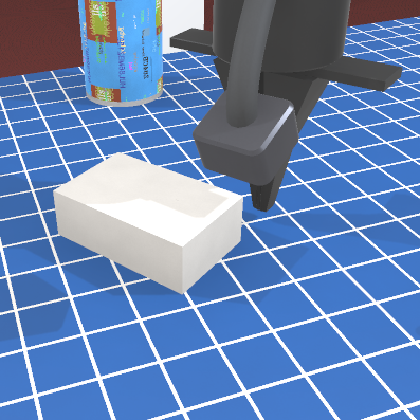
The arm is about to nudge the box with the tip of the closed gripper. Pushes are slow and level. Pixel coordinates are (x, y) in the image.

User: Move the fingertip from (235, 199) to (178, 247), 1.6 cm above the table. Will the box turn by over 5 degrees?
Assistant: Yes.
